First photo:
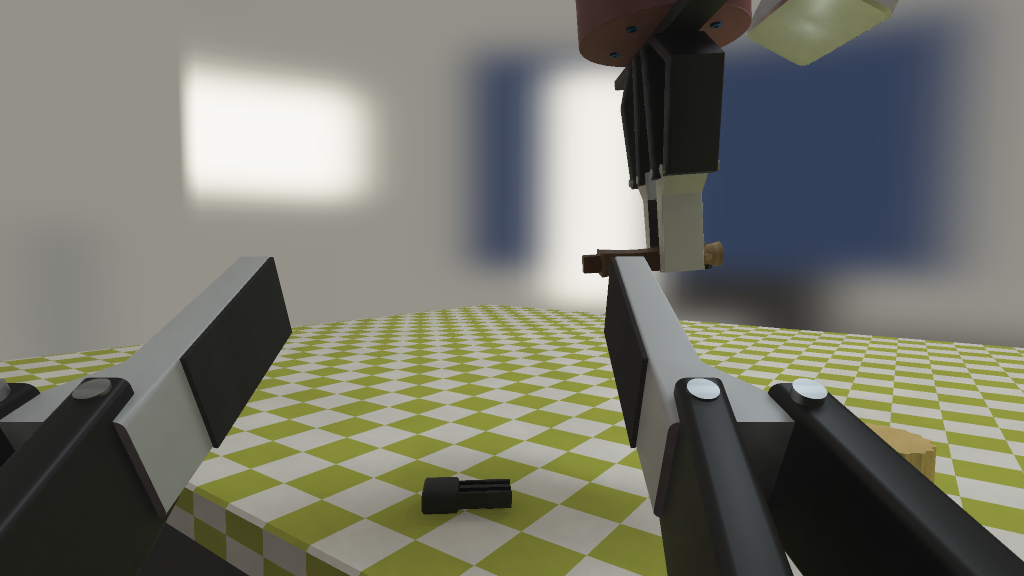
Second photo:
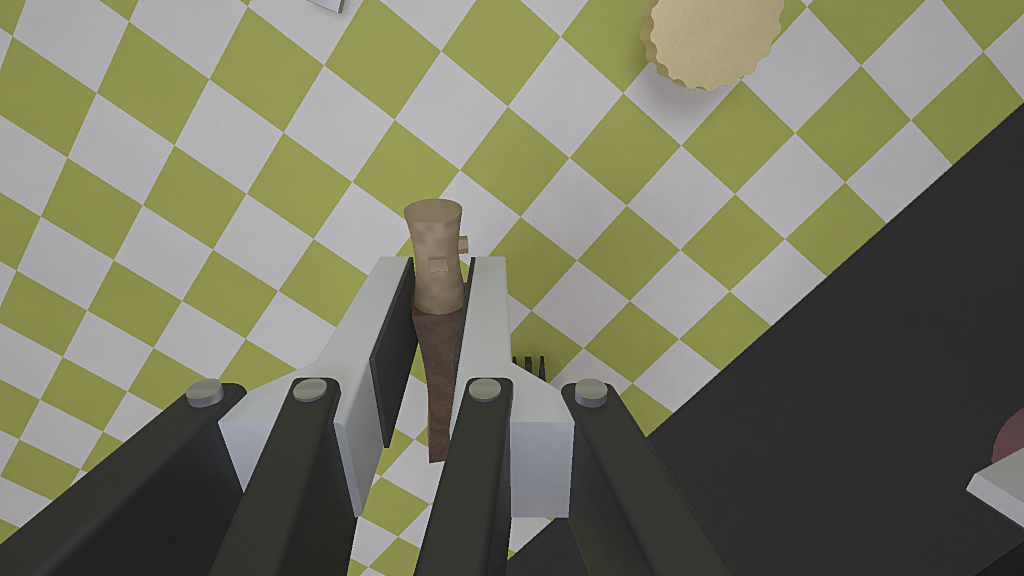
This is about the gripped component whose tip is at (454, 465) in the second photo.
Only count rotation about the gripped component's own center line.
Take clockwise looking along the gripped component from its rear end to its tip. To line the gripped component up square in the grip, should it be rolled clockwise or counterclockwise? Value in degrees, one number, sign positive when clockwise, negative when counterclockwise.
11

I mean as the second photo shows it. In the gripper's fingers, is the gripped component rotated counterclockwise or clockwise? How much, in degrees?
11° counterclockwise

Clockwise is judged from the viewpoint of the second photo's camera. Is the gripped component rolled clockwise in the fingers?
no

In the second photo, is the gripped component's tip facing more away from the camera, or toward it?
away
